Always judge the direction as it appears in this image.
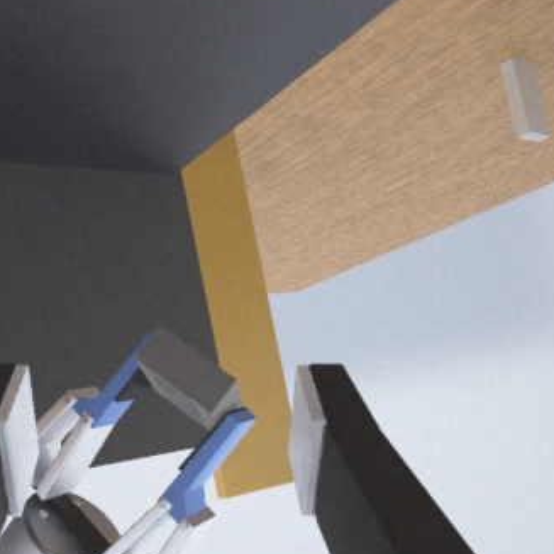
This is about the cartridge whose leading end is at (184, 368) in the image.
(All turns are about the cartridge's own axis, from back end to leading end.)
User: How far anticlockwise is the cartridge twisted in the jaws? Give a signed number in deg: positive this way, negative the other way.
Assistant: +9
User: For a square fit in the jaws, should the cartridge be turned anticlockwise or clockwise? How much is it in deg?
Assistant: 9° clockwise
